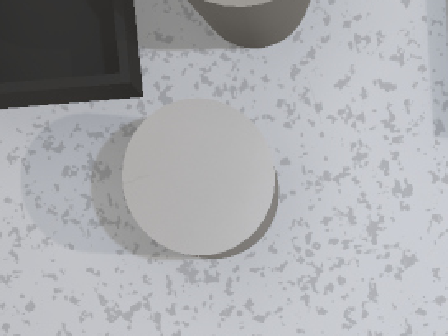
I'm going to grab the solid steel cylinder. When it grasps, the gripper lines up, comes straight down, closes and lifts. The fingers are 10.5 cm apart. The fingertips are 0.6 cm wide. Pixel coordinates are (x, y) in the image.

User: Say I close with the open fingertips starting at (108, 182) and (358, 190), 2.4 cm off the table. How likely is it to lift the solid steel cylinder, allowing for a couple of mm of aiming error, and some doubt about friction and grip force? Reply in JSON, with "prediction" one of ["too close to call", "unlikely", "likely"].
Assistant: {"prediction": "likely"}
